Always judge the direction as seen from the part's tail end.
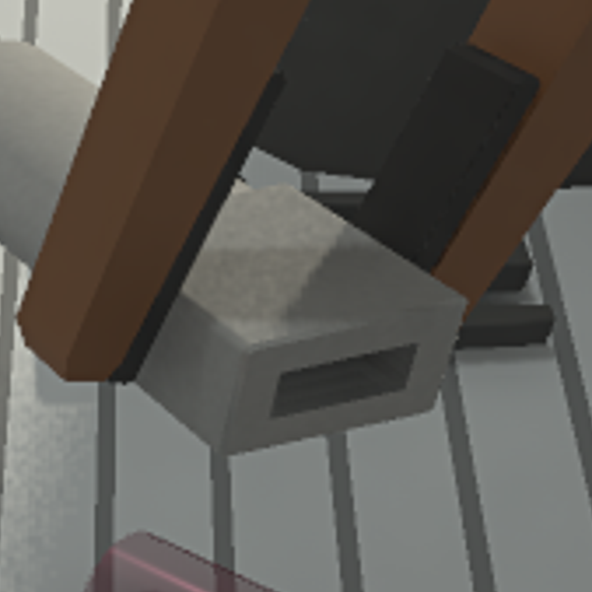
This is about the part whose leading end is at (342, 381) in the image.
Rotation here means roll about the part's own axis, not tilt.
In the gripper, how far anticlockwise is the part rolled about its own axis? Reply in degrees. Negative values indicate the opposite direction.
-16.0
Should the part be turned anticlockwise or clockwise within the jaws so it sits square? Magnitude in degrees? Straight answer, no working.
Anticlockwise, 16.0 degrees
